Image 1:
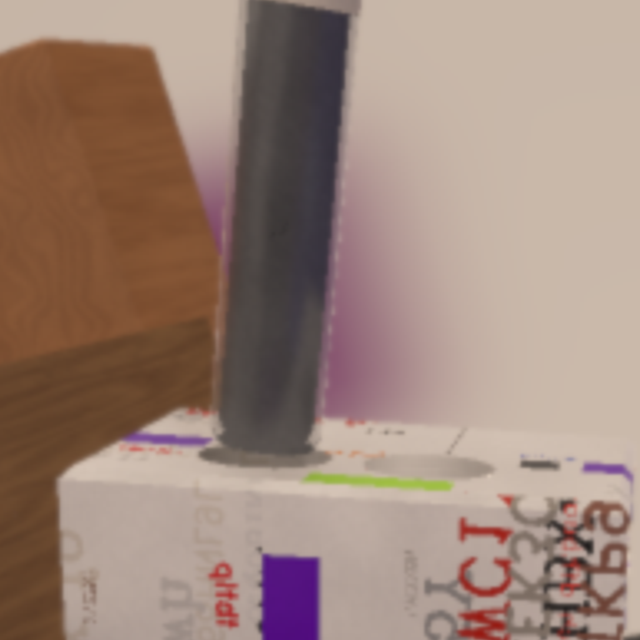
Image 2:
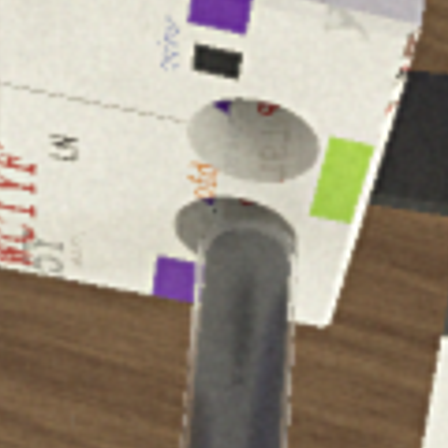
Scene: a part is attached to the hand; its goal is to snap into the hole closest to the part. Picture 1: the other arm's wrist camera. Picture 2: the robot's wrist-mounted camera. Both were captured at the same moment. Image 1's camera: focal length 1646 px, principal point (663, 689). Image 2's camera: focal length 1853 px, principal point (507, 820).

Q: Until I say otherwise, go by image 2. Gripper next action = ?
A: Swing the part's back end 5° away from the viewer, pivoting on its tip. Shift the part 1.4 mm to the left. Then guide it straight in.
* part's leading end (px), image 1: (265, 443)
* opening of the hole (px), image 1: (265, 455)
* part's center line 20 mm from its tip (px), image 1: (283, 207)
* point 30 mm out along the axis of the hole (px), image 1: (262, 95)
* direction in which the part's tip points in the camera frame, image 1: [-0.16, 0.93, 0.33]
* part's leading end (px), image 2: (249, 247)
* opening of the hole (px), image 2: (235, 233)
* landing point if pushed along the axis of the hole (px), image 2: (250, 234)
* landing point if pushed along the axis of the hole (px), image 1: (265, 458)
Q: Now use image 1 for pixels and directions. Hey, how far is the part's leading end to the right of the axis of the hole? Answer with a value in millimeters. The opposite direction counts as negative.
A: 0.0
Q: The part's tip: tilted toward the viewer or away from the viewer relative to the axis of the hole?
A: away
